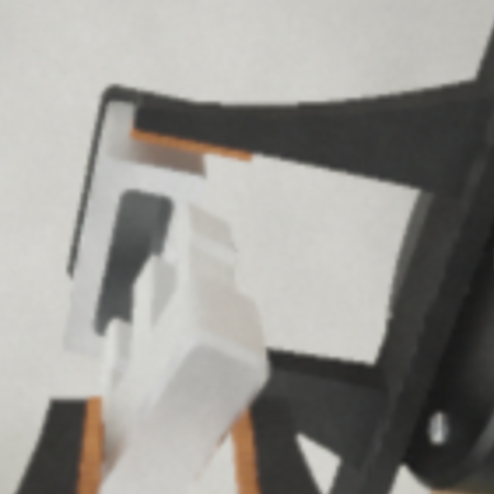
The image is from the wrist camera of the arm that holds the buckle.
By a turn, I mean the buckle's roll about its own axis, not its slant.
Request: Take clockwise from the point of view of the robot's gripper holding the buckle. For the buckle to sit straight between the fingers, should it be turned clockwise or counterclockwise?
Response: Counterclockwise
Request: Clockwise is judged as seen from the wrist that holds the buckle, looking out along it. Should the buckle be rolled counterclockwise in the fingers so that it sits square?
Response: Yes
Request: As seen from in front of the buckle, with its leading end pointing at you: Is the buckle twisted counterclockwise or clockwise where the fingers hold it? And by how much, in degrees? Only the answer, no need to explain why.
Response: Counterclockwise, 28 deg
